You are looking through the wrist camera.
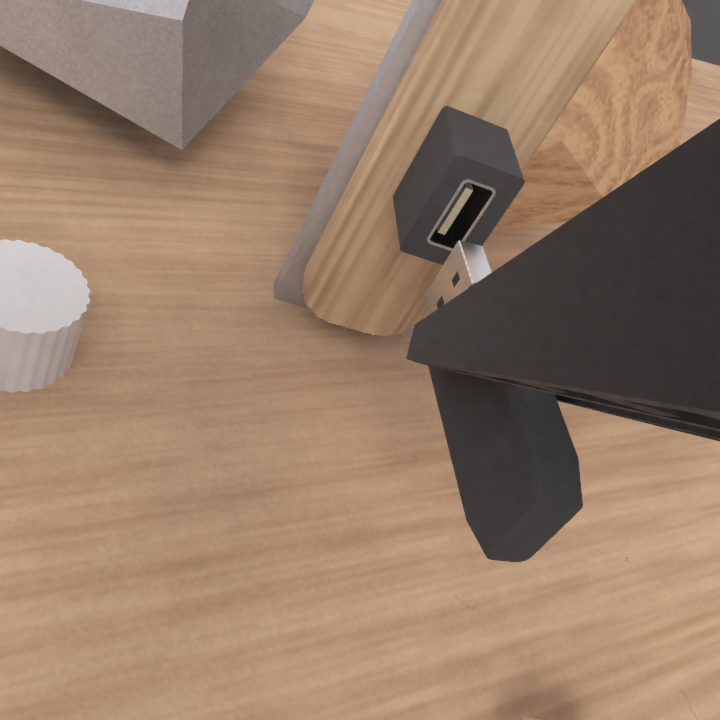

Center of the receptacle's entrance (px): [460, 216]
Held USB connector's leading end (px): [453, 270]
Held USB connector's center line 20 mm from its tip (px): [481, 362]
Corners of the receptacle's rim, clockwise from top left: [465, 181], [493, 191], [455, 249], [428, 240]
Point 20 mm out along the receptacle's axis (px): [479, 298]
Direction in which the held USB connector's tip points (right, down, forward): [-0.13, -0.74, 0.66]
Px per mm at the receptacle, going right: 6.2
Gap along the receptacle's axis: 8.5 mm
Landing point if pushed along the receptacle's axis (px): [446, 237]

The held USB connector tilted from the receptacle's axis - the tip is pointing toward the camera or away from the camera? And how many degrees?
Toward, 3°

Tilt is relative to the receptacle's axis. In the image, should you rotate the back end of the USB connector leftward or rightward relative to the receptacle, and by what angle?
Leftward, 4°

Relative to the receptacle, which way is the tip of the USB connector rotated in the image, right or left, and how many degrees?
Left, 4 degrees

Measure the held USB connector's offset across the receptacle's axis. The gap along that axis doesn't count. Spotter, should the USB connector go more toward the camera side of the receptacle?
Yes

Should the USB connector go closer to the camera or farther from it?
Closer

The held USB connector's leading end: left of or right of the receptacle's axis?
Left

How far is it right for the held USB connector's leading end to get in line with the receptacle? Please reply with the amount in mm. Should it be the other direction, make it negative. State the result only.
3.0
